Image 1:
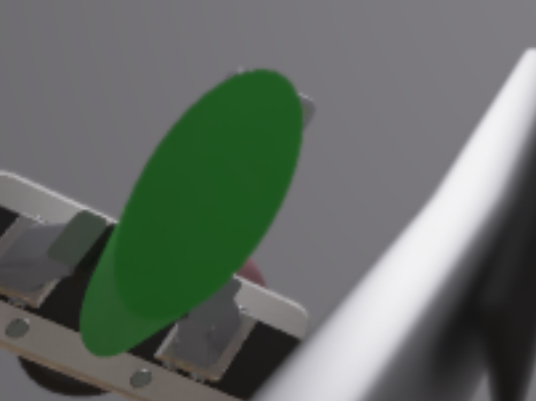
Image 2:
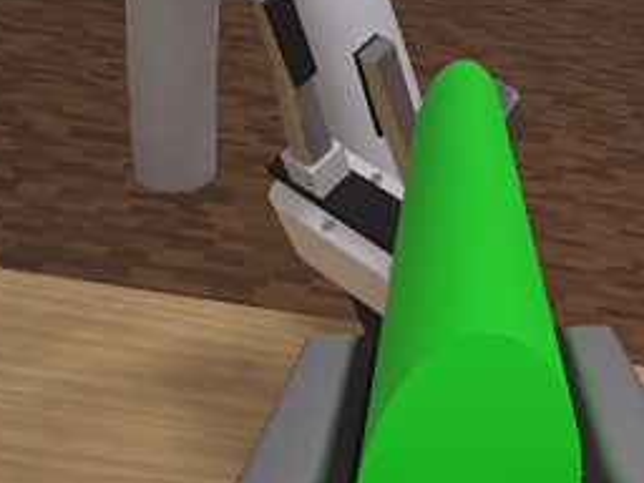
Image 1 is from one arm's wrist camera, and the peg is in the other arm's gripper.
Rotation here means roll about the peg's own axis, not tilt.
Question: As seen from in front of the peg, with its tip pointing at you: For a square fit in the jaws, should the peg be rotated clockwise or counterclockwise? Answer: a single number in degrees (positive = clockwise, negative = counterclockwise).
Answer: 9.1

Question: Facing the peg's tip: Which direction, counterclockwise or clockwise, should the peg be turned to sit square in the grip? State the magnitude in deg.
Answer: 9.1° clockwise

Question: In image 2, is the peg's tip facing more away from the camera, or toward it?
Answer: away

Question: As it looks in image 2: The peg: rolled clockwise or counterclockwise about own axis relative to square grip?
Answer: clockwise

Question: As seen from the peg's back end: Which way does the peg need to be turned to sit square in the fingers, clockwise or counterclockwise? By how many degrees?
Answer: 9.1° counterclockwise
